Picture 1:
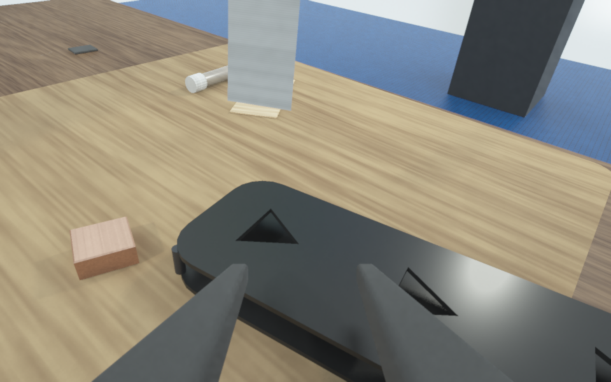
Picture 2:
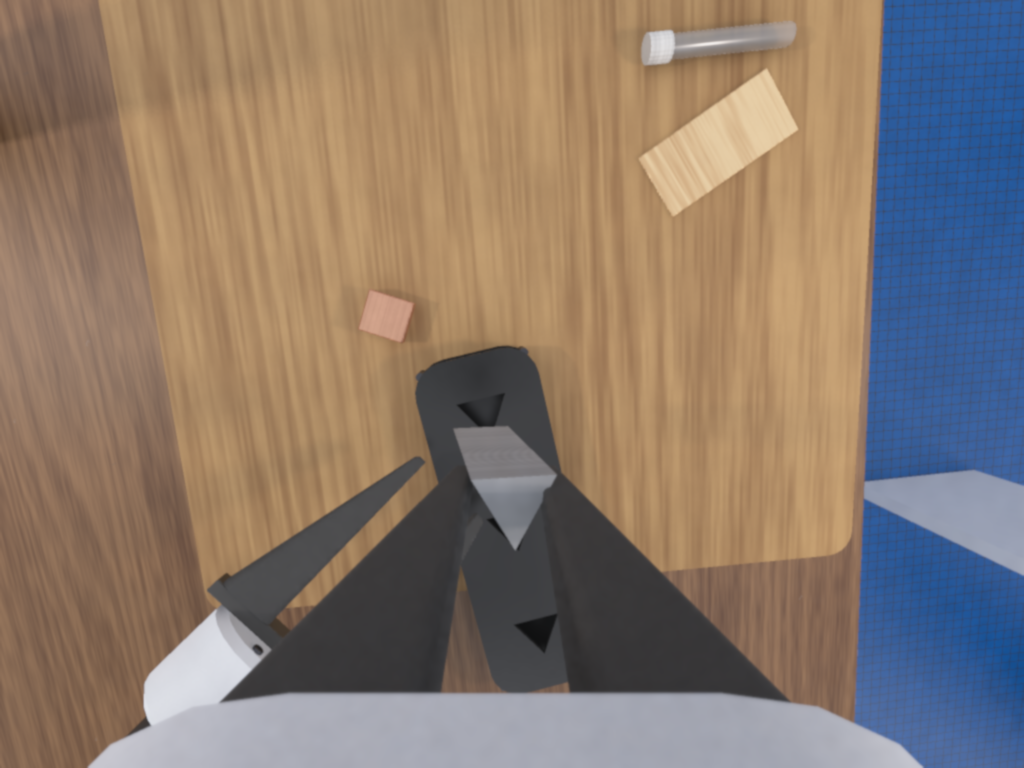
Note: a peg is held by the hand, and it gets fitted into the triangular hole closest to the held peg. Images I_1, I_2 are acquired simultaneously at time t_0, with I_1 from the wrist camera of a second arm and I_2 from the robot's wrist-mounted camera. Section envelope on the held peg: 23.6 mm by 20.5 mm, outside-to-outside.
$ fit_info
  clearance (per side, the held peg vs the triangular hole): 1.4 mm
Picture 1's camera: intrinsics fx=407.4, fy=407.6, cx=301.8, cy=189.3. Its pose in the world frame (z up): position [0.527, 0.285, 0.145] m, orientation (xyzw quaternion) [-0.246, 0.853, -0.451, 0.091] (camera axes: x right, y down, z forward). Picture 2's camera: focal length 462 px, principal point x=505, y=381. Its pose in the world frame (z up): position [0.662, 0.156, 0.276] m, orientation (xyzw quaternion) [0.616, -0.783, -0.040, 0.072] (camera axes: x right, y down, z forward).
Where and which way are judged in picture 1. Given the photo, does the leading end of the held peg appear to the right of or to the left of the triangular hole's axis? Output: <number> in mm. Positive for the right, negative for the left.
-3
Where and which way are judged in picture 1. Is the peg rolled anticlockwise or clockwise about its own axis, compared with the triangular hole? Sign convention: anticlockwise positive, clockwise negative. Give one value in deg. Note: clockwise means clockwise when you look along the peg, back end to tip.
-13
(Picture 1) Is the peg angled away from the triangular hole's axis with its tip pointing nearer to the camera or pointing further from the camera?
nearer
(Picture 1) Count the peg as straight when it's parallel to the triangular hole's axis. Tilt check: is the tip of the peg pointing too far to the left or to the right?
left
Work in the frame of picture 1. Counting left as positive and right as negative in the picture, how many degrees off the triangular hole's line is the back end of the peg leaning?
-2°
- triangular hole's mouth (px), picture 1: x=268, y=230
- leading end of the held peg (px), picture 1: x=264, y=100
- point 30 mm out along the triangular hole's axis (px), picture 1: x=269, y=176
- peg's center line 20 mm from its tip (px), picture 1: x=267, y=44
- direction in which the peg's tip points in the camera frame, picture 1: [-0.09, 0.88, 0.47]
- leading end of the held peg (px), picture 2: x=481, y=442
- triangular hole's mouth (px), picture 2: x=484, y=412
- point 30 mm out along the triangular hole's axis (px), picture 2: x=485, y=425
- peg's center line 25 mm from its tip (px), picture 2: x=489, y=457
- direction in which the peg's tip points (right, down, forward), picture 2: [-0.17, -0.08, 0.98]
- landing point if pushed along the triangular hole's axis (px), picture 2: x=479, y=411
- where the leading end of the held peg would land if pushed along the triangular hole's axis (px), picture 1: x=262, y=231
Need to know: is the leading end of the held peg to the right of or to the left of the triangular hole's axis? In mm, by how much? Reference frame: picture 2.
3 mm left
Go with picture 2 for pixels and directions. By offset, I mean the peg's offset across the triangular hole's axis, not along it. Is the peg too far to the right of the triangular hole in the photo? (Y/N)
N
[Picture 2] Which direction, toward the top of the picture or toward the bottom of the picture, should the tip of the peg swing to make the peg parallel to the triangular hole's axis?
up
